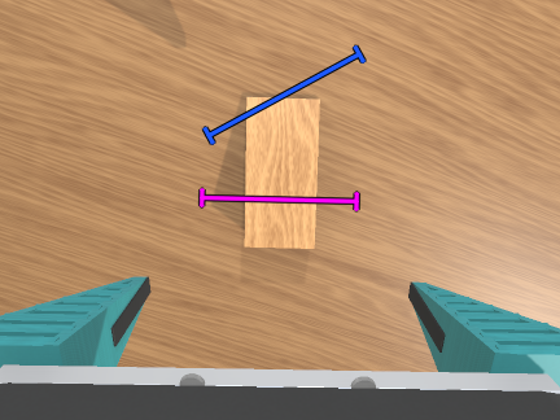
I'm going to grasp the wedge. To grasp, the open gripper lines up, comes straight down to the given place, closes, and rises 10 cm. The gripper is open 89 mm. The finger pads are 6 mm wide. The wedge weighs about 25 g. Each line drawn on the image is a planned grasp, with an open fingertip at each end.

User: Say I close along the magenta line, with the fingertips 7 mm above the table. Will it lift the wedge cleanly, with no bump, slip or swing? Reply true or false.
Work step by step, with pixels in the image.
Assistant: Open fingertips: (202, 197) and (356, 201)
Way in: clear.
The fingers overlap it by 11 mm from their tips.
Width at the pads: 38 mm
Once gripped, the pads press on it head-on.
Weight: about 25 g
Center of mass: (281, 190), 6 mm horizontally from the middle of where it's gripped
The pads can hold that.
Answer: true
